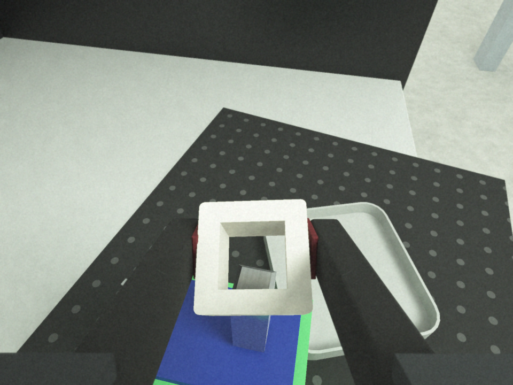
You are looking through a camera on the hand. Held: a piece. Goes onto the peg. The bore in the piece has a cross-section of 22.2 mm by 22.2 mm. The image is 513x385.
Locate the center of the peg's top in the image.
x=253, y=283

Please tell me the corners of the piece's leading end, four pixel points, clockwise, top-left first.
x=211, y=219, x=302, y=216, x=308, y=314, x=207, y=315

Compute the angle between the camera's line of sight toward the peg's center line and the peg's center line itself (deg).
27.1

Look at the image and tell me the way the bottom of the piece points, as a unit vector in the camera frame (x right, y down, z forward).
[0.07, 0.36, 0.93]

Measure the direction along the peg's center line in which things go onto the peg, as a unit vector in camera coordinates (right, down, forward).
[-0.02, 0.67, 0.74]

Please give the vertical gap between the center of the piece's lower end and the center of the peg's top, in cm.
1.62

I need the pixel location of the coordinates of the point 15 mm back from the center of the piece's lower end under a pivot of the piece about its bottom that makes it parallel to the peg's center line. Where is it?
x=258, y=242

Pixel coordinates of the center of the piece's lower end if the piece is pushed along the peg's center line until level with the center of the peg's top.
x=256, y=284

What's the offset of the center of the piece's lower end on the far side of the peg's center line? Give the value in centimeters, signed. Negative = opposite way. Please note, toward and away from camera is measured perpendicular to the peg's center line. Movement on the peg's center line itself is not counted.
-0.02

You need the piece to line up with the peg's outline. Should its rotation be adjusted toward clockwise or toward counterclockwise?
It should be adjusted toward clockwise.

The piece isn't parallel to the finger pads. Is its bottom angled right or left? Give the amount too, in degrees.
4.5 degrees right

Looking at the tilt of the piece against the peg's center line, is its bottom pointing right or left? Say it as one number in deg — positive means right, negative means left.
4.7

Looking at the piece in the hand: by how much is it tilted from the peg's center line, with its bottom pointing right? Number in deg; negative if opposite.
4.7

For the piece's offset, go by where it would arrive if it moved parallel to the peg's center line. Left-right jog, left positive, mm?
0.9 mm

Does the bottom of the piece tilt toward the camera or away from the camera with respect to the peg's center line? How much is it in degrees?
21.4 degrees away

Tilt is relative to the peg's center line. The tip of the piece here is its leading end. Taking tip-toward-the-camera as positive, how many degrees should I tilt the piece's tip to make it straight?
21.4 degrees

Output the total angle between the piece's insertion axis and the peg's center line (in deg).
21.9
